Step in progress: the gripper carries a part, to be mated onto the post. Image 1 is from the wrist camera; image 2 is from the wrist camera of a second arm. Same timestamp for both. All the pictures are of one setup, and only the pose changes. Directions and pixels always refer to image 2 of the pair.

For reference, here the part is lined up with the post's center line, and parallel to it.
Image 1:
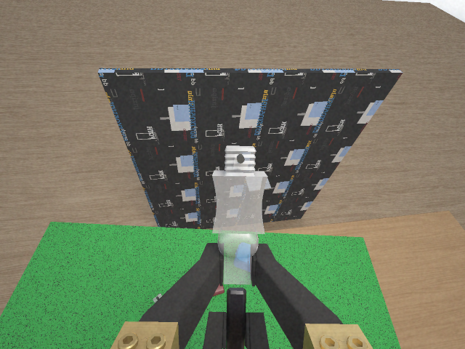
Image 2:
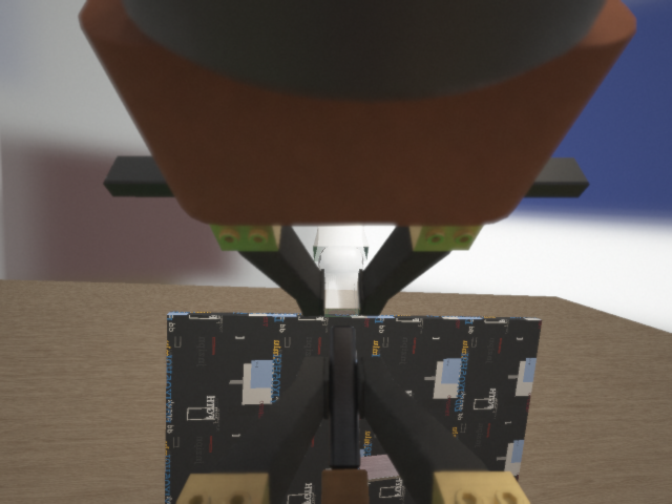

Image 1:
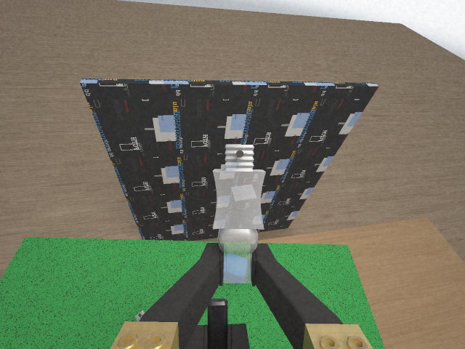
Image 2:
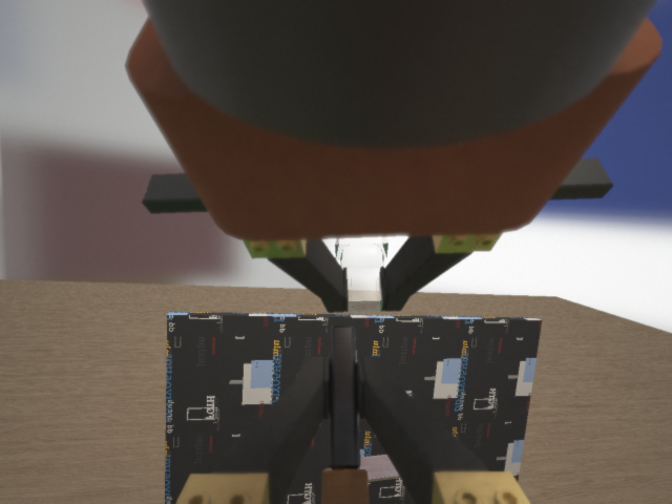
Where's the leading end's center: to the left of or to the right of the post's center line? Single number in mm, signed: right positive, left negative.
+10.2
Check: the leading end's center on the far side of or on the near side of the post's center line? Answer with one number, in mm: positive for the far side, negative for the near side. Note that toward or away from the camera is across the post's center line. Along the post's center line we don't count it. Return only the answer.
+3.4
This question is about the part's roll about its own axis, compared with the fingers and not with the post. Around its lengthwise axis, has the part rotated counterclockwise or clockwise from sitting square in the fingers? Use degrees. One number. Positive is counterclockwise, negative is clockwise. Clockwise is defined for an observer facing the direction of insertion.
0
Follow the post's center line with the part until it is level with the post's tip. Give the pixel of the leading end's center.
(366, 329)
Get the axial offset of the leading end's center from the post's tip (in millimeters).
10.4 mm

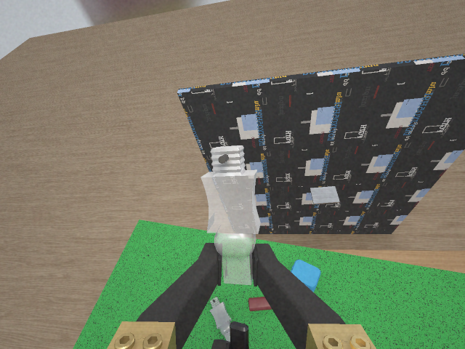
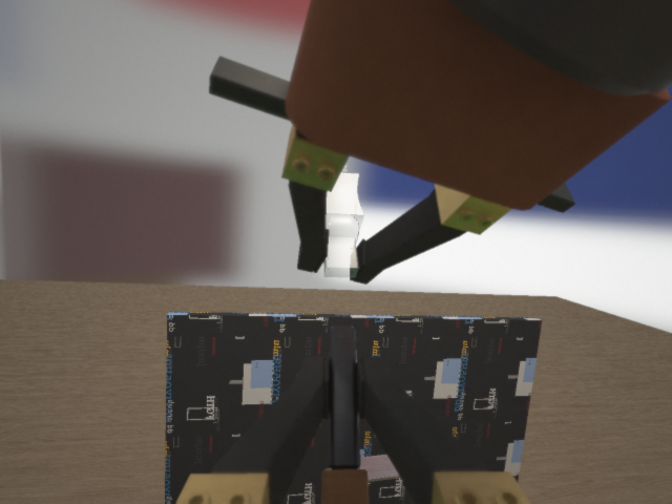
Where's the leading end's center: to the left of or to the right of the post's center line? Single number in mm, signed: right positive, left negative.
0.0
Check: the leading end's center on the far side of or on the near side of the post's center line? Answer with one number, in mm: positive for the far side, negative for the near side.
+2.2
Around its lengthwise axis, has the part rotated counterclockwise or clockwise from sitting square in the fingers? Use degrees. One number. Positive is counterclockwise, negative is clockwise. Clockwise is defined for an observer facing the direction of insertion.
-13
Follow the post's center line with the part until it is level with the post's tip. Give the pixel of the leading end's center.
(342, 328)
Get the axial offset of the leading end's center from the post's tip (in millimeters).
27.3 mm

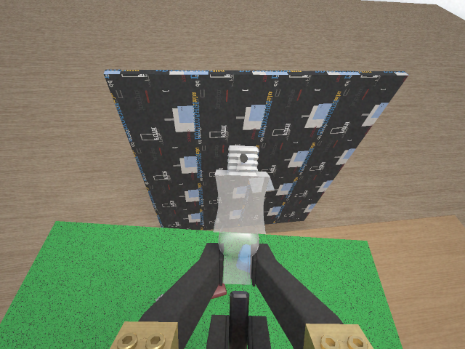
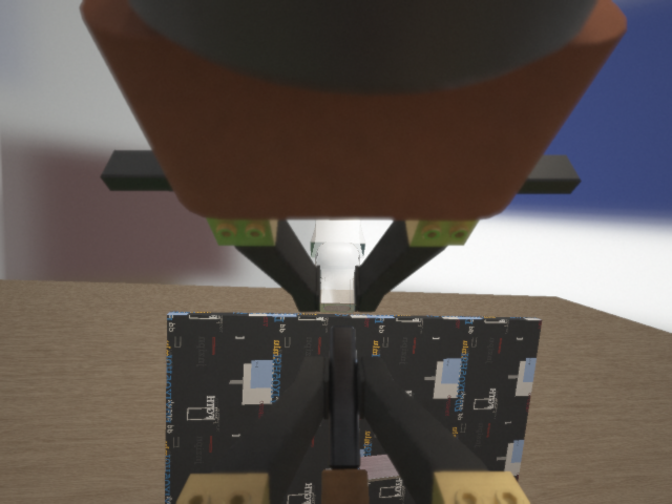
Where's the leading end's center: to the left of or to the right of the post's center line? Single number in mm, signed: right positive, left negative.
-2.0
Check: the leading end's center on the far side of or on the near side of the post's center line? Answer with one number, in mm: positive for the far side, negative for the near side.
-0.1
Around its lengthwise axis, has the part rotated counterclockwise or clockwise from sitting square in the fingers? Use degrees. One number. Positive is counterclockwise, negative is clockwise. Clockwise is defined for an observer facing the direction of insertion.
0
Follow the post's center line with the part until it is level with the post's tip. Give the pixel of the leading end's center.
(337, 326)
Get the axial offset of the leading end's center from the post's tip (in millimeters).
8.3 mm
